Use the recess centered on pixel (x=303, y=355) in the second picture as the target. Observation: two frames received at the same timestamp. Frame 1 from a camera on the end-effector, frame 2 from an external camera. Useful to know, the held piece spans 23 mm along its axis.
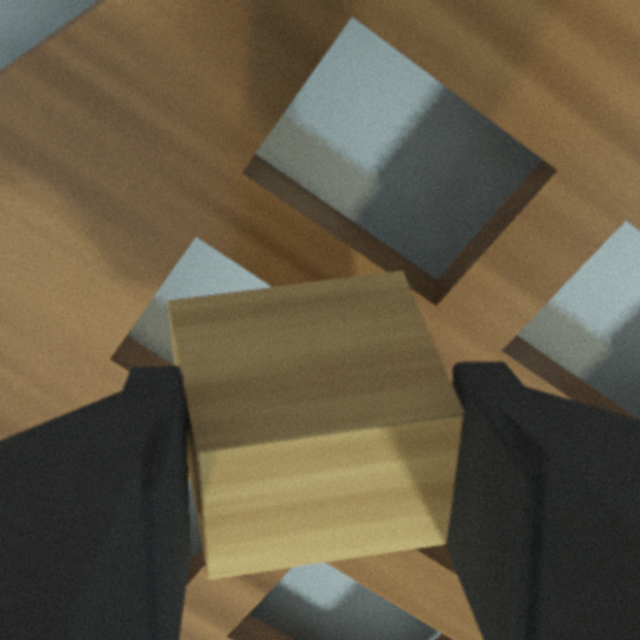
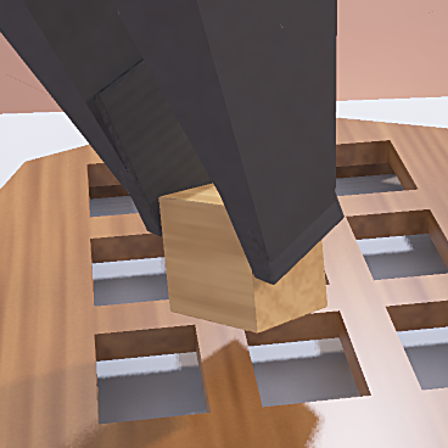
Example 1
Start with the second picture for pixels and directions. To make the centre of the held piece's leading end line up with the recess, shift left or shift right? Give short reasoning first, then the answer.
Leading end at (247, 309), recess at (303, 355)
Gap along the axis ≈ 12.0 mm
Pushed straight in, it lands at (248, 360)
Its miss has a component of 54.8 px left
Scale that way ≈ 5.09 px/mm
Offset = 54.8 / 5.09 = 10.8 mm
So: Right
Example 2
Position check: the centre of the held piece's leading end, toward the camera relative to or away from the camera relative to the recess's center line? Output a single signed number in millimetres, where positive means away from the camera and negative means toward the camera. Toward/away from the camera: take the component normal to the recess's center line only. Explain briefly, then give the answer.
The second picture: leading end at (247, 309), recess at (303, 355)
The first picture: leading end at (287, 351), recess at (245, 361)
Let g be the gap along the axis, d the offset away from the second picture's camera, and s the offset to the right in the second picture
s ≈ -10.8 mm
In the second picture it looks 8.4 mm out along the axis: 0.79 g + 0.61 d + 0.02 s = 8.4
In the first picture it looks 4.1 mm across the axis (right is positive): 0.86 d - 0.5 s = 4.1
Solving: g = 12.1 mm, d = -1.5 mm
So: -1.5
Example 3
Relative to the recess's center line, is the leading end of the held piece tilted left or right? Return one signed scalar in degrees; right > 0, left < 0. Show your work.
Leading end at (247, 309)
10 mm back along its center line: (243, 258)
If it were straight, that would be at (247, 265)
The difference has a component of 4.5 px left
At about 5.28 px/mm, that's 4.5 / 5.28 = 0.9 mm
Its rear end leans asin(0.9 / 10) = 5° that way, so its leading end points right
So: 5
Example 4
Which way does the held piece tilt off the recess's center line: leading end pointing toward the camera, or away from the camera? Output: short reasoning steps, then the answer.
If it were straight, the held piece would be seen about 55° from end-on
It's seen about 73° from end-on
Its rear end leans 73 - 55 = 18° away from the camera, so its leading end points toward the camera
So: Toward
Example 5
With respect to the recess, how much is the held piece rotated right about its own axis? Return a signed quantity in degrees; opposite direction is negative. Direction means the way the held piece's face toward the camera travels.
36
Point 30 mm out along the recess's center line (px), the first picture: (205, 511)
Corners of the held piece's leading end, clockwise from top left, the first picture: (167, 298), (402, 269), (393, 398), (180, 427)
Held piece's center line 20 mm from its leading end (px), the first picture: (324, 480)
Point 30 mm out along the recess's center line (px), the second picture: (304, 225)
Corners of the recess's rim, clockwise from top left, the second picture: (241, 320), (339, 310), (371, 395), (262, 407)
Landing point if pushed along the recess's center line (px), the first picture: (298, 299)
